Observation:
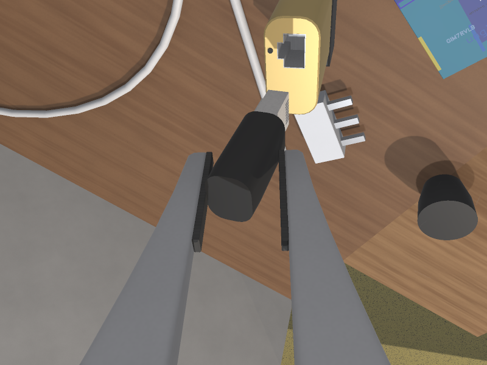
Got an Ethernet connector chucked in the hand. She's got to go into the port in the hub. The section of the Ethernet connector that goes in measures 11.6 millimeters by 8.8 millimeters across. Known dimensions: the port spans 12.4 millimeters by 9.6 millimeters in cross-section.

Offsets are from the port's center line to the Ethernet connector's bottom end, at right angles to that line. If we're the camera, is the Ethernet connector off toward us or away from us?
away from us
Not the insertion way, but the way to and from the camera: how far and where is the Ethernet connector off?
4.5 mm too far from the camera
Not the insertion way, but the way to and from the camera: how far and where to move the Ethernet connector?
4.5 mm closer to the camera
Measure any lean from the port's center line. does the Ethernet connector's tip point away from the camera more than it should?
no
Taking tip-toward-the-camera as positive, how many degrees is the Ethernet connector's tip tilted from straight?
2 degrees
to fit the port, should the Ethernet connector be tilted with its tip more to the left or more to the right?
left
